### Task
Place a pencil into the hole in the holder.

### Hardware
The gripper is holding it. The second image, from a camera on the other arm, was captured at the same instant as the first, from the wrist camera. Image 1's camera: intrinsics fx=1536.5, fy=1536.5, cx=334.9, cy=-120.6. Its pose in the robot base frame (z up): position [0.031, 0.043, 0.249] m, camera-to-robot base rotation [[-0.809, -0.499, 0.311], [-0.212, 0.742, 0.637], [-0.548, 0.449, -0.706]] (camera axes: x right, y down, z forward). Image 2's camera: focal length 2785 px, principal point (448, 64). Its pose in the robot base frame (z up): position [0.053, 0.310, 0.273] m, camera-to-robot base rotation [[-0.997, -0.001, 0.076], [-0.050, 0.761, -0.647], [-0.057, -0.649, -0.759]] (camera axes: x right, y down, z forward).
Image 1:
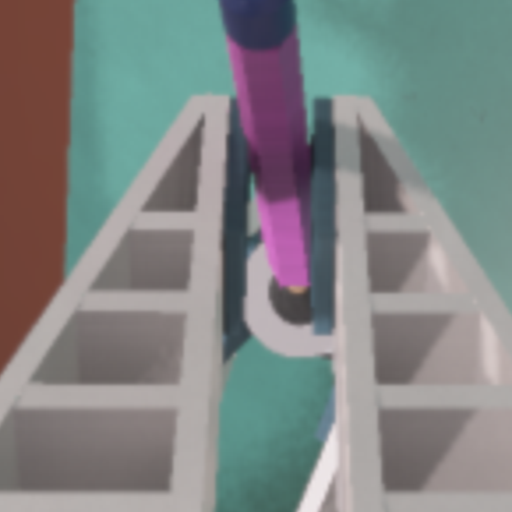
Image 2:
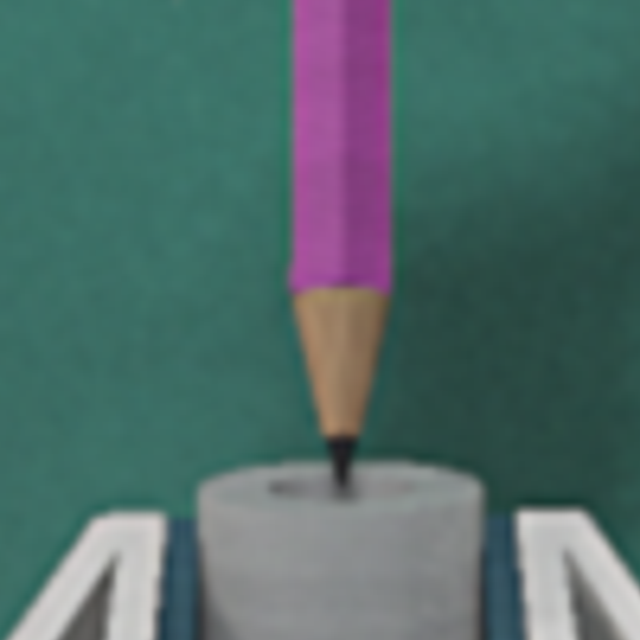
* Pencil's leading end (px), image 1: (299, 292)
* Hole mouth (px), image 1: (299, 292)
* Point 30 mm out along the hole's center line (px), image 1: (240, 294)
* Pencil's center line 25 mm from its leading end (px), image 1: (289, 226)
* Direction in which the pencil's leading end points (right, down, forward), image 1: [0.03, 0.55, 0.83]
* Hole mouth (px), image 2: (341, 487)
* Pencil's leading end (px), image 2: (341, 483)
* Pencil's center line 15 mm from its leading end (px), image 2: (342, 246)
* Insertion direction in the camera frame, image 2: [0.00, 1.00, 0.03]
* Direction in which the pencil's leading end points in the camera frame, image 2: [0.01, 0.94, -0.34]
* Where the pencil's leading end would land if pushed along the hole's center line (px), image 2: (341, 487)
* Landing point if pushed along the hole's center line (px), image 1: (299, 292)
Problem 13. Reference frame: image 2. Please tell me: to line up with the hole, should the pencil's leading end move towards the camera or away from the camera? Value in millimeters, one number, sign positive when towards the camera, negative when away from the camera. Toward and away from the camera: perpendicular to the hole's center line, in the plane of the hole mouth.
-0.1
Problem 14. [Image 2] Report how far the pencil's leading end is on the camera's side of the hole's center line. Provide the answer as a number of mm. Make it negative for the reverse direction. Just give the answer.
0.1
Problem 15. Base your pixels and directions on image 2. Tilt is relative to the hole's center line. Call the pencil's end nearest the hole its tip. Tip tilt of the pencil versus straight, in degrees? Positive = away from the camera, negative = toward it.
-21.6°
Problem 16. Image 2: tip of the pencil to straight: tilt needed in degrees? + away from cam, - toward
+21.6°
